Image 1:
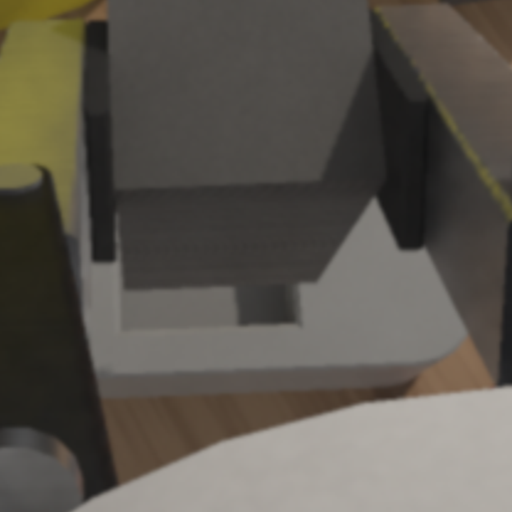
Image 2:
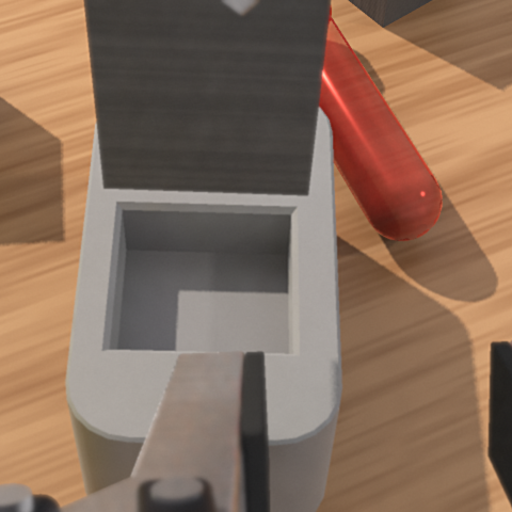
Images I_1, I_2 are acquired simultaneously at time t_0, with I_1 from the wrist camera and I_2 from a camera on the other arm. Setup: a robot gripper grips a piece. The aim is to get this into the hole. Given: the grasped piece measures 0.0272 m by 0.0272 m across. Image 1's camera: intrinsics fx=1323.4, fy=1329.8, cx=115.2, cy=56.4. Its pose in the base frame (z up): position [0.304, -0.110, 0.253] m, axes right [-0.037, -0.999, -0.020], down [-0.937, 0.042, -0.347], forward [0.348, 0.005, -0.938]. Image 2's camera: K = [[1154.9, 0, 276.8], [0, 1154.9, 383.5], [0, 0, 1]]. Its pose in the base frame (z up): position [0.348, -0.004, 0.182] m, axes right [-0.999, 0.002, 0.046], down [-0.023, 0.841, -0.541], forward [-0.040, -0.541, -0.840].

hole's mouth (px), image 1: x=203, y=239
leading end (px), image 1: x=214, y=192
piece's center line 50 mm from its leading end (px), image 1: x=235, y=80
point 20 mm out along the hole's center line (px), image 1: x=208, y=211
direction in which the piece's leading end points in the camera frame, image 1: [0.02, 0.34, 0.94]
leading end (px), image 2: x=209, y=118
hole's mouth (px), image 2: x=204, y=275
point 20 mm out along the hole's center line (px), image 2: x=203, y=192
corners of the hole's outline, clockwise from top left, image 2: x=121, y=205, x=291, y=210, x=293, y=350, x=108, y=346
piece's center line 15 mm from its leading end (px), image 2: x=210, y=33
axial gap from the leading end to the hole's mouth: 35.2 mm
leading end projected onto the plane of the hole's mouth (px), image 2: x=210, y=275
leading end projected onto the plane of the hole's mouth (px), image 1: x=203, y=245
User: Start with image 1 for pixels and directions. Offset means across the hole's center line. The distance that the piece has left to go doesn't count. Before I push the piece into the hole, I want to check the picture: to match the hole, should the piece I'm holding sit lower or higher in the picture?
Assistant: higher
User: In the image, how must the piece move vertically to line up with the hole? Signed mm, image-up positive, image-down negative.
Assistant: +0.9 mm
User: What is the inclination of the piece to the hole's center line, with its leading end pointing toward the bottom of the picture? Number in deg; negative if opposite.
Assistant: -1
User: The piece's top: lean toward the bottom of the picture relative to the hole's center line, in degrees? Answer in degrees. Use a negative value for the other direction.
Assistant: 1
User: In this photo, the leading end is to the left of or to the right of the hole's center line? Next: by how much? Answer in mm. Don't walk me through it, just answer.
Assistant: right, 0.1 mm
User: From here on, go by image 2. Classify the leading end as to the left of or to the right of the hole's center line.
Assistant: right
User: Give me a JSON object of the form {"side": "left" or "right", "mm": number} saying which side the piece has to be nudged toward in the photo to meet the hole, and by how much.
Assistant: {"side": "left", "mm": 0.9}
